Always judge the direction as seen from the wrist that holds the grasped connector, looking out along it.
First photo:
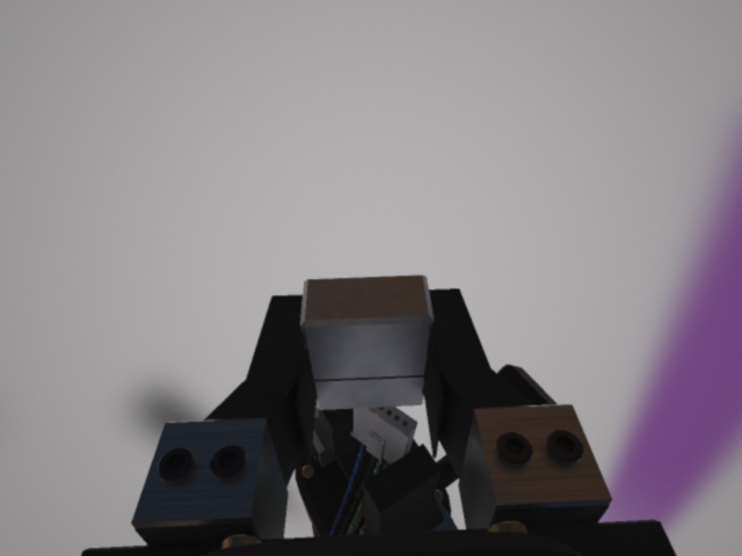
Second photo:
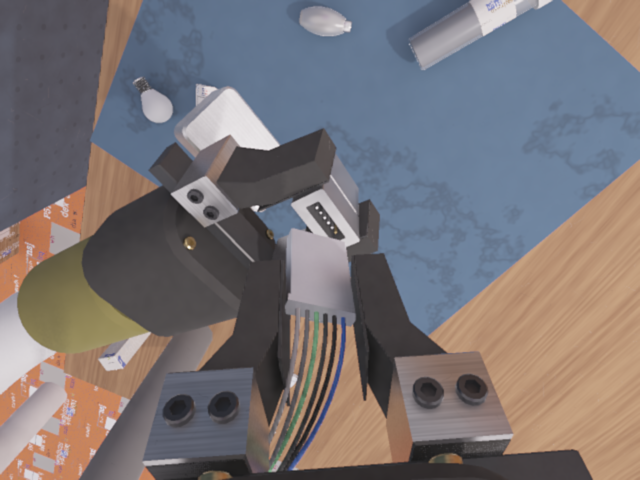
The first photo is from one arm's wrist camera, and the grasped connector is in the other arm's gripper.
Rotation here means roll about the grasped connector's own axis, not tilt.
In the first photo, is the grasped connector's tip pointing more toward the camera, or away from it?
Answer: toward

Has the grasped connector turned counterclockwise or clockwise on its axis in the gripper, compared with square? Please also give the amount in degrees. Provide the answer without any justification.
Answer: clockwise, 23°
